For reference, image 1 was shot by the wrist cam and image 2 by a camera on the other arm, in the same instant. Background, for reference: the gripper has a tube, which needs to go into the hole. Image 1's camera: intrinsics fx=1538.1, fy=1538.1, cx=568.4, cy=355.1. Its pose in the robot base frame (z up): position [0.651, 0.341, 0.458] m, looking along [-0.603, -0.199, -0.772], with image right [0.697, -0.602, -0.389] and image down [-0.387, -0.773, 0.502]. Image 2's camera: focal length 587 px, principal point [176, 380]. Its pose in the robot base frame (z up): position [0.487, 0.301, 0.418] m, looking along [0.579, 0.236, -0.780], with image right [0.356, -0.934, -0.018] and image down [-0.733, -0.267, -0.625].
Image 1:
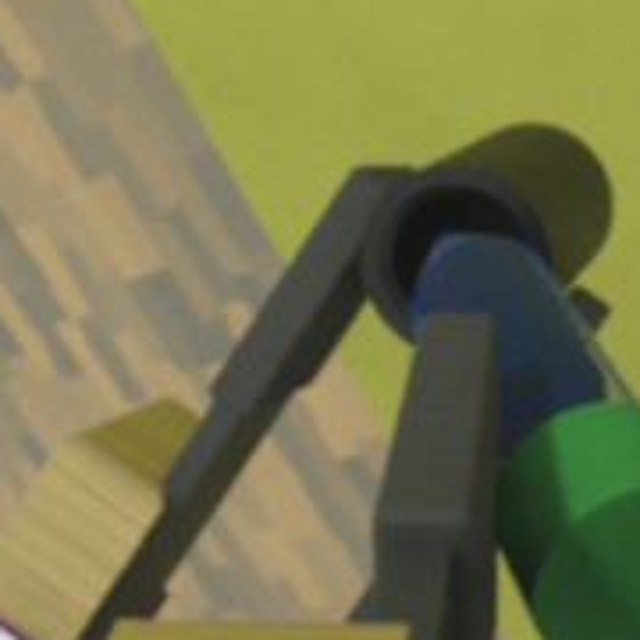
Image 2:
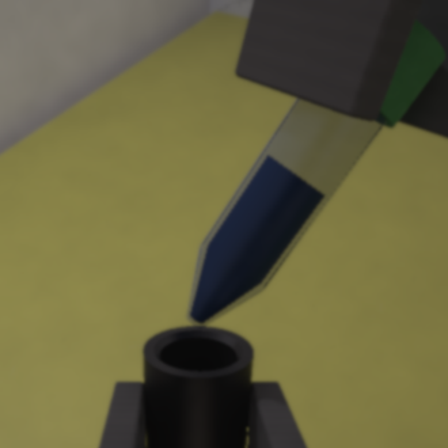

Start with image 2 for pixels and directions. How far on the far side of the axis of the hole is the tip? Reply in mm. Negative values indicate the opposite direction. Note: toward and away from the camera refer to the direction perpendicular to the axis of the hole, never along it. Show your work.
Image 2: tip at [194, 322], hole at [198, 349]
Image 1: tip at [450, 247], hole at [455, 263]
Let g be the gap along the axis, d the offset away from image 2's camera, and s the offset to the right in image 2
s ≈ -0.9 mm
In image 2 it looks 4.8 mm out along the axis: 0.89 g + 0.46 d = 4.8
In image 1 it looks -0.6 mm out along the axis: 0.33 g - 0.9 d - 0.27 s = -0.6
Solving: g = 4.1 mm, d = 2.4 mm
So: 2.4

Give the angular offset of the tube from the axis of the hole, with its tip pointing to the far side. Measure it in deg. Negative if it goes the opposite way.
-5

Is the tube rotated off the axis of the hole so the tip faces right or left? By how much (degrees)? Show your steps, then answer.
Tip at [194, 322]
30 mm back along its center line: [295, 176]
If it were straight, that would be at [197, 146]
The difference has a component of 101.3 px right
At about 6.33 px/mm, that's 101.3 / 6.33 = 16.0 mm
Its rear end leans asin(16.0 / 30) = 32° that way, so its tip points left
So: left, 32°

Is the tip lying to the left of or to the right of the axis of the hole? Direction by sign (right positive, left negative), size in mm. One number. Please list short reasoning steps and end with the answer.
Tip at [194, 322], hole at [198, 349]
Gap along the axis ≈ 4.2 mm
Pushed straight in, it lands at [193, 343]
Its miss has a component of 4.7 px left
Scale that way ≈ 5.47 px/mm
Offset = 4.7 / 5.47 = 0.9 mm
So: -0.9
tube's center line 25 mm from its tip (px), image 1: [522, 372]
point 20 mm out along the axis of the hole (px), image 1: [395, 309]
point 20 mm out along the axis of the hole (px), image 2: [200, 241]
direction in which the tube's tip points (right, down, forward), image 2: [-0.54, 0.75, 0.38]
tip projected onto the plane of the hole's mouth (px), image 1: [461, 239]

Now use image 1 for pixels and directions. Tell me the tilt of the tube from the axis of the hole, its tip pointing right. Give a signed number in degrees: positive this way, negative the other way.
-29

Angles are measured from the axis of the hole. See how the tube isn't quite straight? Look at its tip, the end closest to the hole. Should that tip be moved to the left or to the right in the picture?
Right

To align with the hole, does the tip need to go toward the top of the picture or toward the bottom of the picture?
down

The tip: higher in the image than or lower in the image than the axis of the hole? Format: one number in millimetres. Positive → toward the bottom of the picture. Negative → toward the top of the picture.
-2.5

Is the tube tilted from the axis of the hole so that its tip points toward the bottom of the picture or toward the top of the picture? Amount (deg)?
up, 14°

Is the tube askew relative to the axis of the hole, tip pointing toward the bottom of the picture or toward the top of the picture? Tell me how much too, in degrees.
up, 14°
